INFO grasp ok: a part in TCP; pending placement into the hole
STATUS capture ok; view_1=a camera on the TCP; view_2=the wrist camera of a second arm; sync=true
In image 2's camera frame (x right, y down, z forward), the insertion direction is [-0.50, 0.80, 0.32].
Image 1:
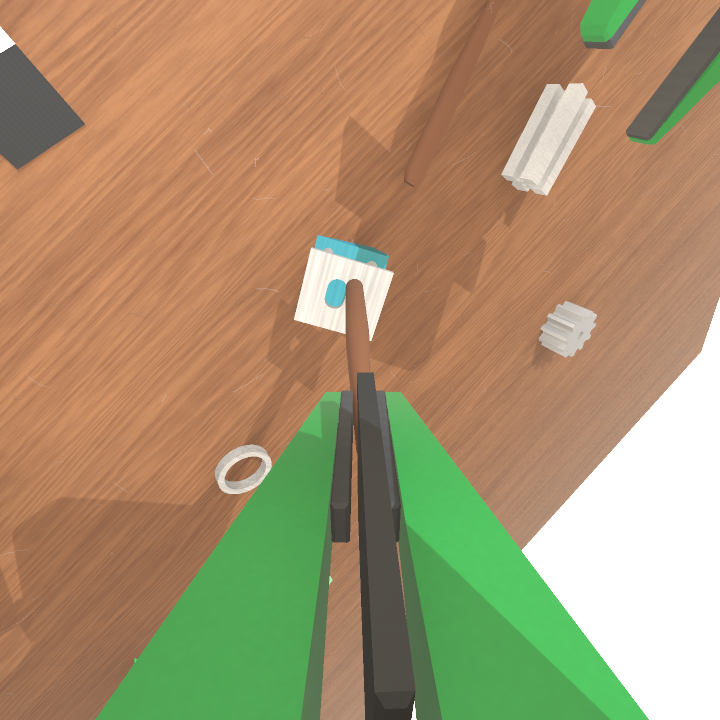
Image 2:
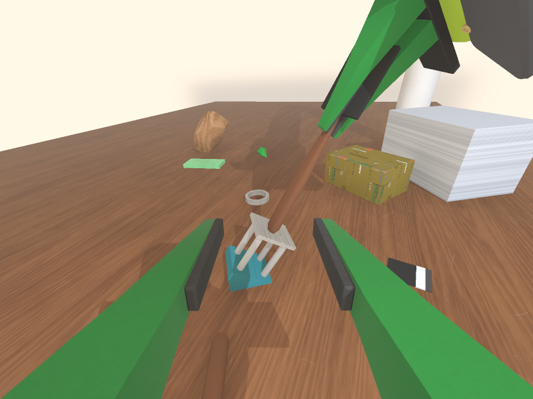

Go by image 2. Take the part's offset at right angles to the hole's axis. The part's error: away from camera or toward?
Toward the camera.
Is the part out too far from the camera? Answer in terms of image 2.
No
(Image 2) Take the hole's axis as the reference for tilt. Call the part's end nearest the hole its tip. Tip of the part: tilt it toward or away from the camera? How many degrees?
Away, 2°
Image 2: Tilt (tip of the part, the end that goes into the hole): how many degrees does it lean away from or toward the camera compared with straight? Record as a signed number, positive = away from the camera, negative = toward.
-2°
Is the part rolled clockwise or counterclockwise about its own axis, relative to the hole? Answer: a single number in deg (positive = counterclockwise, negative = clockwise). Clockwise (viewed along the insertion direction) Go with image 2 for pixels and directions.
17
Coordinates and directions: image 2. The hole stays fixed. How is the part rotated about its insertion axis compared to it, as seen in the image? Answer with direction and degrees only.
counterclockwise 17 degrees
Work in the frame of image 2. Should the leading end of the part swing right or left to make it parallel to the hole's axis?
Left
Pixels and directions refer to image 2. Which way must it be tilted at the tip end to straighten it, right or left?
left
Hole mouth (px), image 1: (335, 294)
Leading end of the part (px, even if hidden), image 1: (354, 289)
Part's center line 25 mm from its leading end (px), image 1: (355, 313)
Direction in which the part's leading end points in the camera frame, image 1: [-0.03, -0.47, 0.88]
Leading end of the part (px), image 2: (270, 230)
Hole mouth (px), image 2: (276, 230)
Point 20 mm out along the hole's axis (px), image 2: (290, 209)
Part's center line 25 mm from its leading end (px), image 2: (287, 201)
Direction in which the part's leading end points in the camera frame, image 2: [-0.45, 0.85, 0.28]
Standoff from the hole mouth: 0.4 mm
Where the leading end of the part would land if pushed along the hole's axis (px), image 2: (270, 231)
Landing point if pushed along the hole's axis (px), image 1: (354, 289)
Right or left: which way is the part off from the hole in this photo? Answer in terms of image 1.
It's off to the right.
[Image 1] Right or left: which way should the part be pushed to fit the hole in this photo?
It should be pushed to the left.
